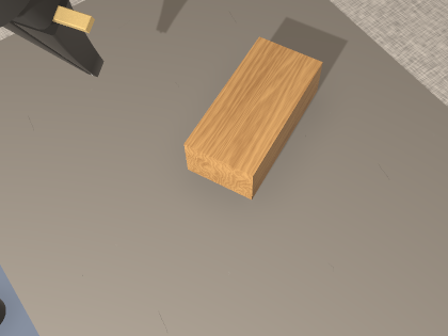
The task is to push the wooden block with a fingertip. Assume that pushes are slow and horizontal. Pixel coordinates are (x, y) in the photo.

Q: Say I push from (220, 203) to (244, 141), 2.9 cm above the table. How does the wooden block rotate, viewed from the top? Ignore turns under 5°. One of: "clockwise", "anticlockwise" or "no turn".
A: no turn
